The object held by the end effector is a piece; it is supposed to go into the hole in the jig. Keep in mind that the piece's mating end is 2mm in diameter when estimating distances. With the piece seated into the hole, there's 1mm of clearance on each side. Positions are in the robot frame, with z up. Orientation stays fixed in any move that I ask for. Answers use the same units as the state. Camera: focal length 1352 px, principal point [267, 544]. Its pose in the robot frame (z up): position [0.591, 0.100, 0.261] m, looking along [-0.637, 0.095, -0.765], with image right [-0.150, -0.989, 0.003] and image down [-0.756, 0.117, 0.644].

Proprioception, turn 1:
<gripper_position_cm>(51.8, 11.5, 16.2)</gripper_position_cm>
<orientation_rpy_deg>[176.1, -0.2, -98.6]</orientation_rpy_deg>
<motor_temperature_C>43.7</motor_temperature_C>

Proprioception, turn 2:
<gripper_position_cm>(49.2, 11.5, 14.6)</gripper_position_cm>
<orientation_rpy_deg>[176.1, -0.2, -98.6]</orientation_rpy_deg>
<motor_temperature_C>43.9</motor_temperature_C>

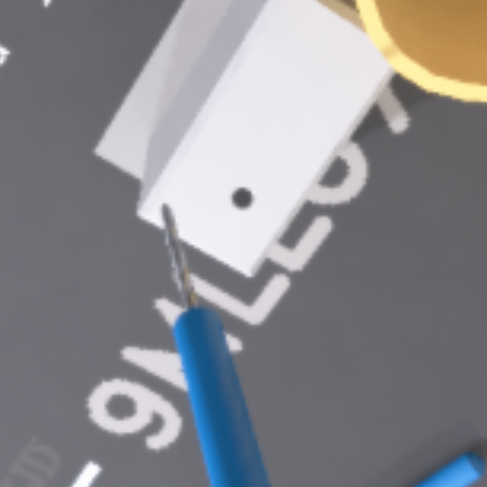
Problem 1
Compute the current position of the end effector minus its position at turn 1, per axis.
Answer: (-2.6, 0.0, -1.6)
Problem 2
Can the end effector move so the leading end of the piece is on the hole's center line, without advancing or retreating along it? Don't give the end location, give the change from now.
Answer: (-1.4, -1.0, 0.0)
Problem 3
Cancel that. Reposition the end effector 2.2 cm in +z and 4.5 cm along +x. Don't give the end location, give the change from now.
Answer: (4.5, 0.0, 2.2)
